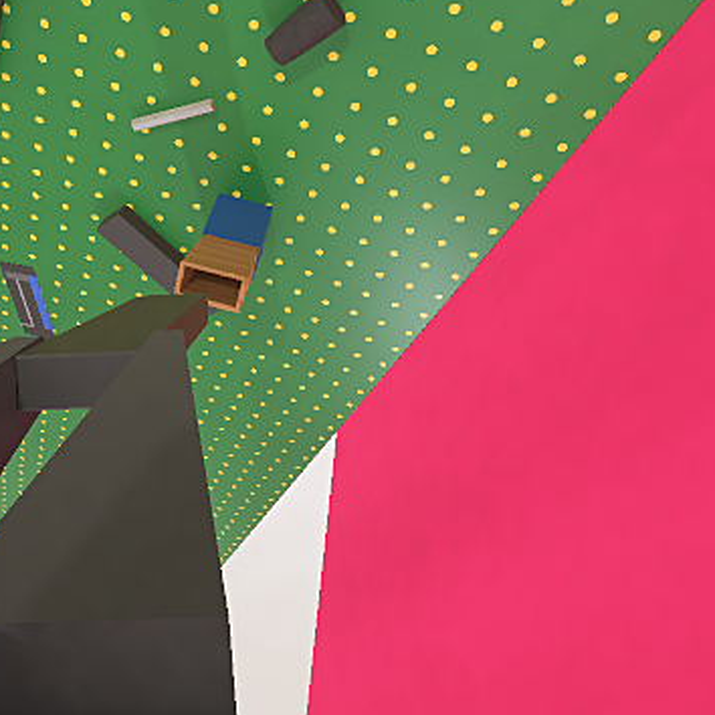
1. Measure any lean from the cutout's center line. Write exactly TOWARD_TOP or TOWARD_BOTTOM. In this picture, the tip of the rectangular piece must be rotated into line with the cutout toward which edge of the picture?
TOWARD_TOP

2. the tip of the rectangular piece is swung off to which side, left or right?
left

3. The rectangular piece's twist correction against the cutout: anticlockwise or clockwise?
The twist correction is clockwise.

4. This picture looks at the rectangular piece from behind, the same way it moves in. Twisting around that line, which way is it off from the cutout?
Counterclockwise.

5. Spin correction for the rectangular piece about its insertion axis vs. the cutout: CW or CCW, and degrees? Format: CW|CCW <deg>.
CW 17.2

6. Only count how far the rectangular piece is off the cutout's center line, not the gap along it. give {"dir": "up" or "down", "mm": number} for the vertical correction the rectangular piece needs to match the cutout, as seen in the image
{"dir": "down", "mm": 11.7}

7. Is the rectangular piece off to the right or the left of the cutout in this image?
The left

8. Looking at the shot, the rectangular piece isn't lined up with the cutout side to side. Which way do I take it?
Right

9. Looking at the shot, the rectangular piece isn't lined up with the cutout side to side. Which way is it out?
Left
